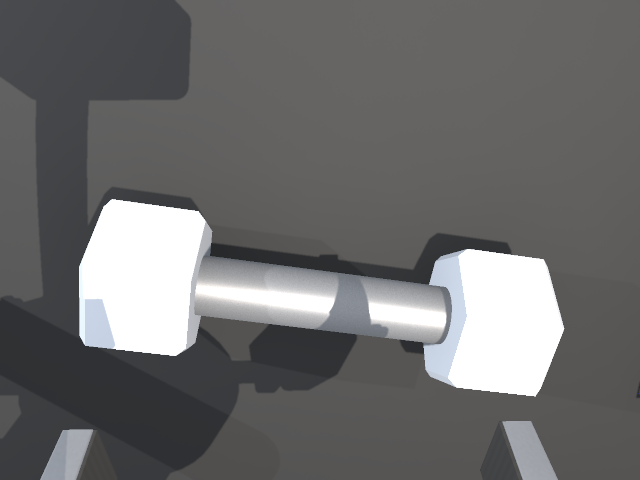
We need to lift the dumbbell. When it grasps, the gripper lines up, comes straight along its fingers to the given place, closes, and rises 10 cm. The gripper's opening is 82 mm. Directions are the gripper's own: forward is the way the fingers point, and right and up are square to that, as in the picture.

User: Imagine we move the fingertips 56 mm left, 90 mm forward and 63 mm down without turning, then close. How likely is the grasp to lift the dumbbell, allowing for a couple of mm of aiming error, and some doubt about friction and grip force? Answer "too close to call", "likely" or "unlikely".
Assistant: too close to call

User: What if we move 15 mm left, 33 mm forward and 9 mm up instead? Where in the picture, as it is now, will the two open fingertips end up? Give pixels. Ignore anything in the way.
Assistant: [80, 313] and [402, 310]

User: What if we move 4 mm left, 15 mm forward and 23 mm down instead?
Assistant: [129, 449] and [440, 443]

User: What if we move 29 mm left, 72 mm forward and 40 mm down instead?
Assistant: [109, 331] and [332, 328]

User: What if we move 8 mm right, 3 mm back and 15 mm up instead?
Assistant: [127, 425] and [548, 417]

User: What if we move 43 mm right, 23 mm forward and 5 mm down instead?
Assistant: [308, 378] and [619, 373]

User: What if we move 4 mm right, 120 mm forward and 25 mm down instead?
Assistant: [212, 222] and [404, 221]
